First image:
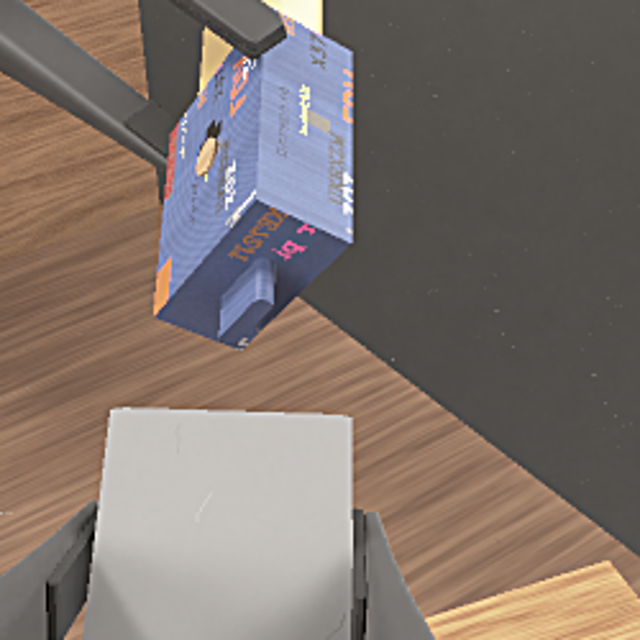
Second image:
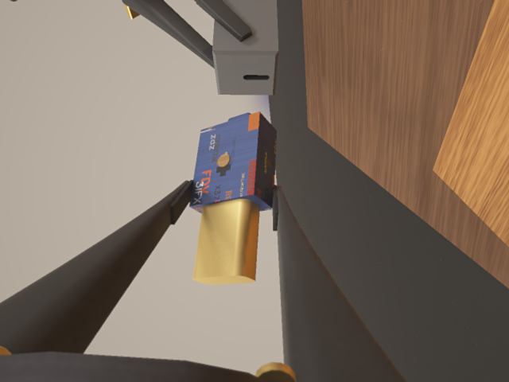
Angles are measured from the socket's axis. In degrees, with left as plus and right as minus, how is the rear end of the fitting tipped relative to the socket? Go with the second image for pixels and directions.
+4°

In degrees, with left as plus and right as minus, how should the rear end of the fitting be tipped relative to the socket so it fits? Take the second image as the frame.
-4°

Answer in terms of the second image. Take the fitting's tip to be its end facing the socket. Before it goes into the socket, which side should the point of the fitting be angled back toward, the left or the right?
It should be angled back toward the left.

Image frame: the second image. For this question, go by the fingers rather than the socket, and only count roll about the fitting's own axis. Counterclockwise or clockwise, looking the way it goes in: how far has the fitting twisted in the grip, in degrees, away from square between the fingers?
counterclockwise, 31 degrees

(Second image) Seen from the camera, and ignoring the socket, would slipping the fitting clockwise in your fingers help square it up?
Yes

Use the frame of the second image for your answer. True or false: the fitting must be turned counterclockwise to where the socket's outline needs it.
False

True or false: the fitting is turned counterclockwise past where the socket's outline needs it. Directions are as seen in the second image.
True

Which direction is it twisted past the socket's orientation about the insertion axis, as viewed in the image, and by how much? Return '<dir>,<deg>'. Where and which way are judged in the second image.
counterclockwise,31

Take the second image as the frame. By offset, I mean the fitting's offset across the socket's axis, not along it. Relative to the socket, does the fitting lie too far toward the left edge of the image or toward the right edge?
It lies too far toward the left edge.

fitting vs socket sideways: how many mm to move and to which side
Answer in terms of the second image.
8.5 mm, right
